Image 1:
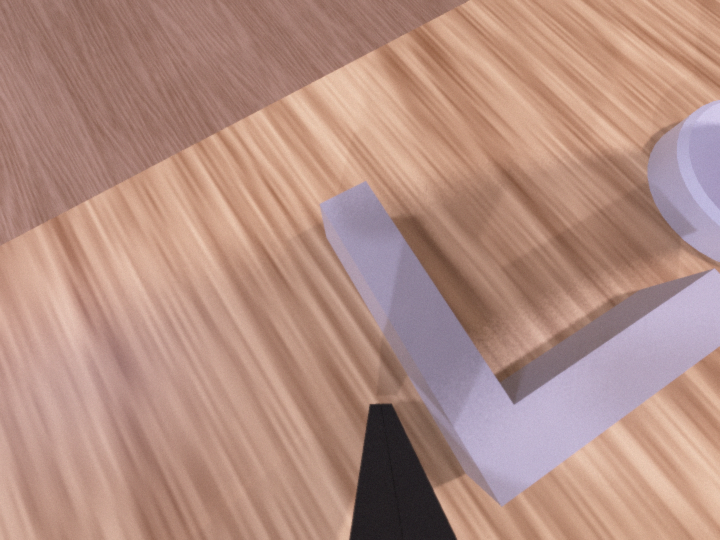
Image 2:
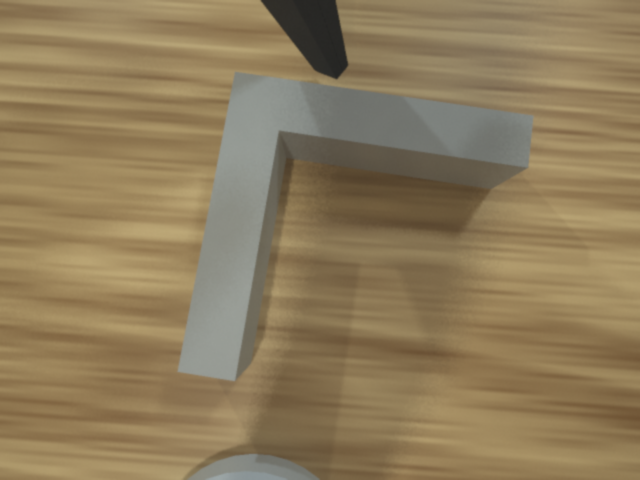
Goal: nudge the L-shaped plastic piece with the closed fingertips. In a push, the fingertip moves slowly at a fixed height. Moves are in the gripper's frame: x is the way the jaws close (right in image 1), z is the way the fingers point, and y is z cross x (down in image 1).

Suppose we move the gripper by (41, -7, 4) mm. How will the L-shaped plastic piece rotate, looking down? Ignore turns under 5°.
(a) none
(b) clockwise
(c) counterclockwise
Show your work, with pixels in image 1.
The push goes from (380, 417) to (479, 394).
In image 1, it goes mostly right.
The center of mass is at (500, 342). Projected to the push's height, it's at (493, 343).
The push's line passes below the center of mass.
Pushing right, below the center of mass, turns it counterclockwise.
Answer: c

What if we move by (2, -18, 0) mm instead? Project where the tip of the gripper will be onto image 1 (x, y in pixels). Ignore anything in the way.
(386, 374)
